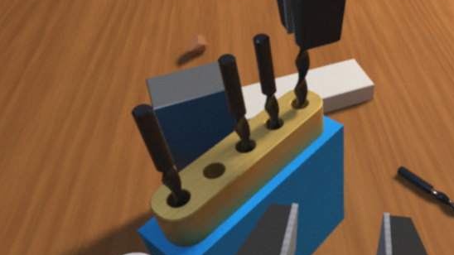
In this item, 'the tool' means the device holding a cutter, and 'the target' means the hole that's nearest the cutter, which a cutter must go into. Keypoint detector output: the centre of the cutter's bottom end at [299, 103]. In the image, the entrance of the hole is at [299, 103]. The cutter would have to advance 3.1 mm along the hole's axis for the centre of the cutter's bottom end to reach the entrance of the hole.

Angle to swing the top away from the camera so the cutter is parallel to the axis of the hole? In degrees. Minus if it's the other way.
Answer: 2
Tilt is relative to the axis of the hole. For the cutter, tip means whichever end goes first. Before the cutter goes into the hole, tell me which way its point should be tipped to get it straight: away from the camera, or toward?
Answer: Toward
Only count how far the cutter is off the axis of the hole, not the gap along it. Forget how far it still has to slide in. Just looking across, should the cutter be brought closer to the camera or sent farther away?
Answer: farther away
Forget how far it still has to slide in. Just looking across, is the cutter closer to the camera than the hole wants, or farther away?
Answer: closer
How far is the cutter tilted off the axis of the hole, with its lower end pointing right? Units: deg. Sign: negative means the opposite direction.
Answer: -6
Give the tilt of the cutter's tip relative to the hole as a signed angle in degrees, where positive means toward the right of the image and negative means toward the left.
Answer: -6°
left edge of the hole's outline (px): [290, 103]
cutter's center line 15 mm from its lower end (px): [301, 79]
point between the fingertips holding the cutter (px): [310, 34]
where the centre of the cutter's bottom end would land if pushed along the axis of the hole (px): [300, 108]
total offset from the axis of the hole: 4.0 mm
